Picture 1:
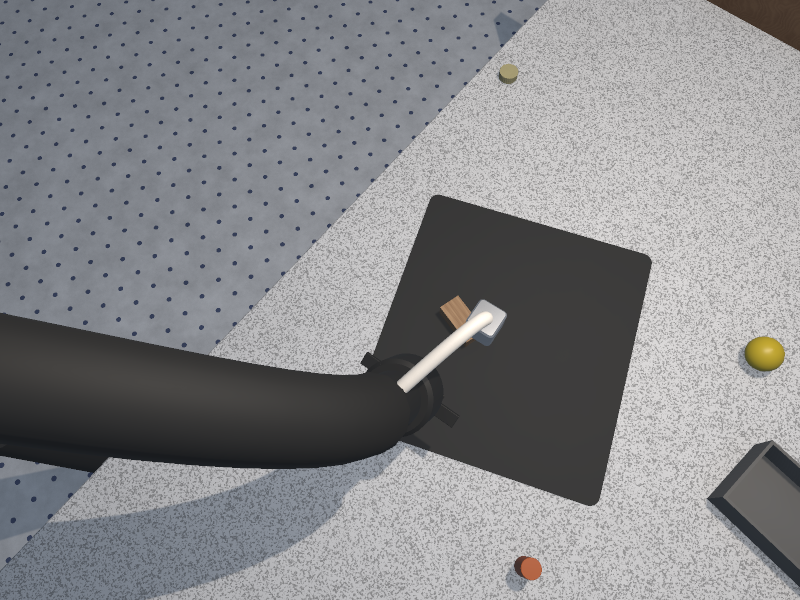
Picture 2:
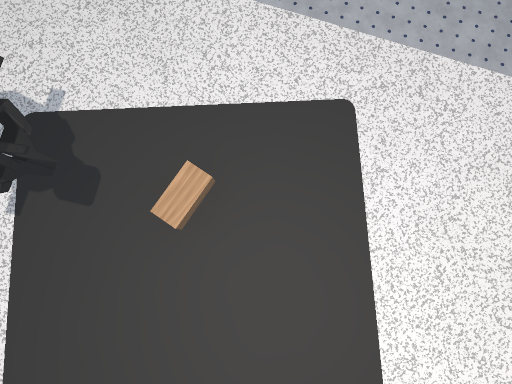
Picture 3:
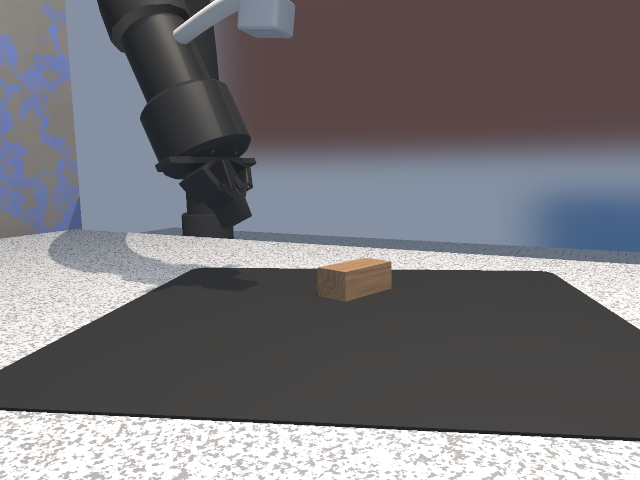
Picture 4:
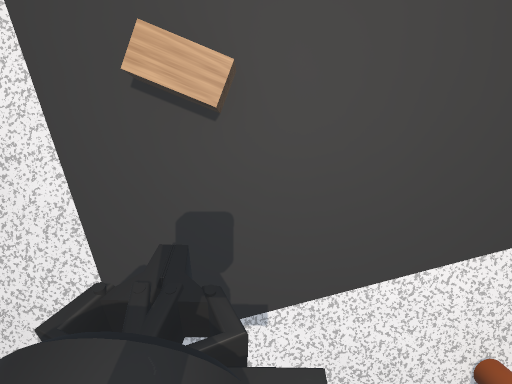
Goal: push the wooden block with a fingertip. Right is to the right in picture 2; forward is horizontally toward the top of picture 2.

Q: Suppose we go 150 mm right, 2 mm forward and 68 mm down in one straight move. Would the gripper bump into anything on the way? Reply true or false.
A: true
